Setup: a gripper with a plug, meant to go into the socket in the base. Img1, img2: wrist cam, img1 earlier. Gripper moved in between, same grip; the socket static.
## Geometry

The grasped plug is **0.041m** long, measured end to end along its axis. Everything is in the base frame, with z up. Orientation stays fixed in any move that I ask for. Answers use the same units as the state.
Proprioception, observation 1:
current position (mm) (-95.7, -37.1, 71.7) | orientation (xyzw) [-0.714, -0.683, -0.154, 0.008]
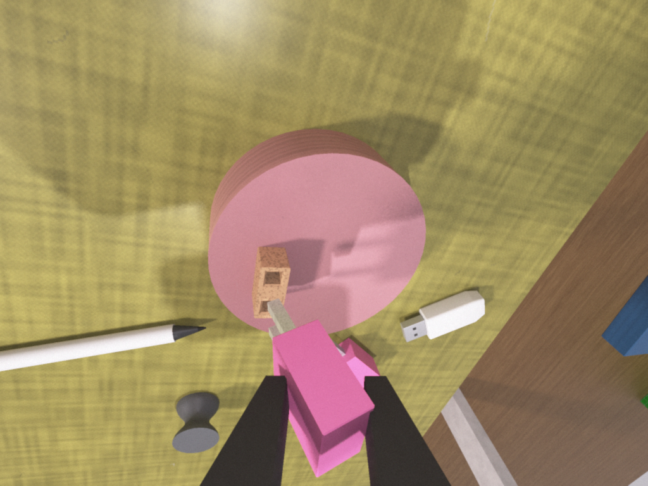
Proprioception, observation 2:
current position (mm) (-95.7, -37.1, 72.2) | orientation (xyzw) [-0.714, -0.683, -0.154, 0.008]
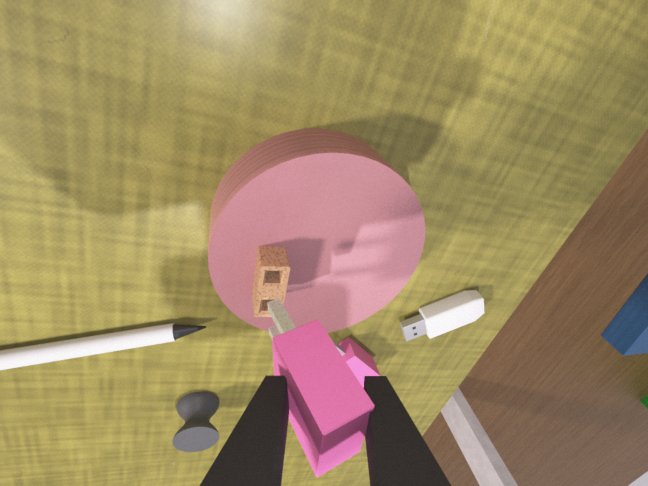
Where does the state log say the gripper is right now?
(-95.7, -37.1, 72.2)
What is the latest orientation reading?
[-0.714, -0.683, -0.154, 0.008]
